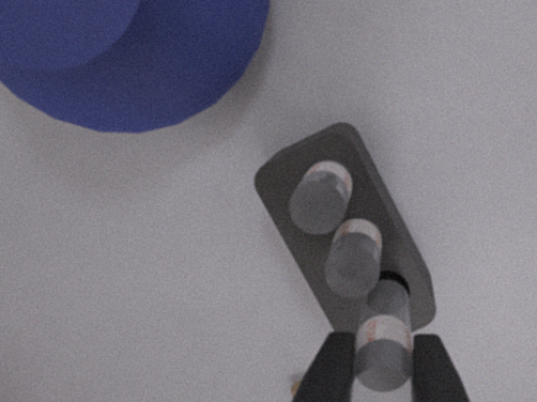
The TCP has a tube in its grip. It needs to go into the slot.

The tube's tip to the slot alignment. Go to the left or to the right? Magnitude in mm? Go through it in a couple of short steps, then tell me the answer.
Tip at (385, 300), slot at (386, 292)
Gap along the axis ≈ 5.8 mm
Pushed straight in, it lands at (385, 292)
Its miss has a component of 0.5 px to the left
Scale that way ≈ 2.94 px/mm
Offset = 0.5 / 2.94 = 0.2 mm
=> 0.2 mm right
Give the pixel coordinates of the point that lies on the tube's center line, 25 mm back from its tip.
(384, 340)
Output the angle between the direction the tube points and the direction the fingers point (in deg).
6
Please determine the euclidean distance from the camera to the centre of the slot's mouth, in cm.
19.3 cm
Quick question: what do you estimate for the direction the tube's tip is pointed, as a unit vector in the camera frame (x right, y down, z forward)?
[-0.01, -0.19, 0.98]
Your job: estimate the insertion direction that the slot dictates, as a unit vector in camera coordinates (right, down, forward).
[-0.01, -0.19, 0.98]
